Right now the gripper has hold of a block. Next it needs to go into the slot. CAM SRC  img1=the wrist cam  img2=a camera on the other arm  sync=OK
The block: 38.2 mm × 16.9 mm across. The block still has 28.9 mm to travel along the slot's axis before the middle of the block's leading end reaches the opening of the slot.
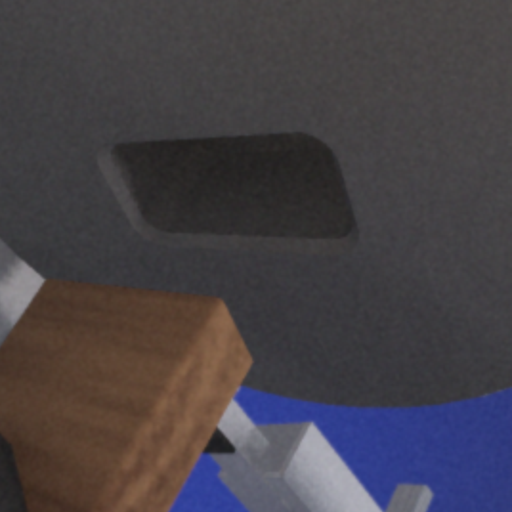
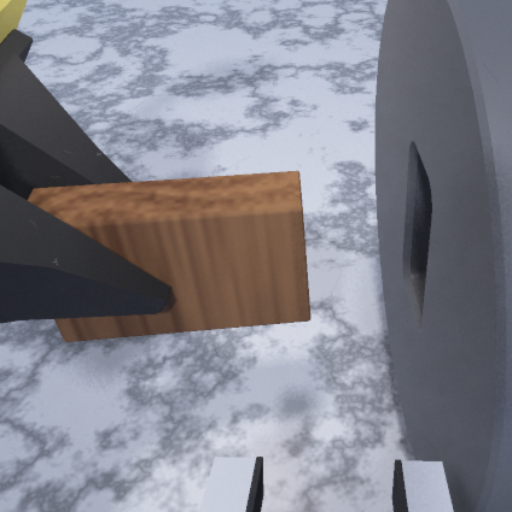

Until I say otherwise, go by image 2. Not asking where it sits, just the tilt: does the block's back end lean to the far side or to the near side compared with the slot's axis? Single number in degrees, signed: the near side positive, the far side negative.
0.0
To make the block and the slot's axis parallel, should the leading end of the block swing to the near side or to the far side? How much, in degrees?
0.0 degrees
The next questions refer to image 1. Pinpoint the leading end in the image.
(143, 317)
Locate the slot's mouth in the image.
(218, 197)
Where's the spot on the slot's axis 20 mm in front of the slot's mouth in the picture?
(167, 279)
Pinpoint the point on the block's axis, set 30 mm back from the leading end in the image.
(56, 456)
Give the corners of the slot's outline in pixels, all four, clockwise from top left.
(98, 151), (319, 139), (352, 248), (146, 238)
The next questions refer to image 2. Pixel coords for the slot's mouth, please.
(415, 240)
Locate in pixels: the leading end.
(305, 248)
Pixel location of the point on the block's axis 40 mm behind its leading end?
(148, 260)
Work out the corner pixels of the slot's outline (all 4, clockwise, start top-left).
(411, 141), (431, 194), (418, 332), (403, 273)
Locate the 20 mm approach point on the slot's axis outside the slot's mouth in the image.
(339, 246)
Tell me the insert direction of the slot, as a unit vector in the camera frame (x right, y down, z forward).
[0.99, -0.08, 0.08]
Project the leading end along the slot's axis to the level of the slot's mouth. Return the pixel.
(415, 240)
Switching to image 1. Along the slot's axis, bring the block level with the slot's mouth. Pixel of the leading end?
(218, 197)
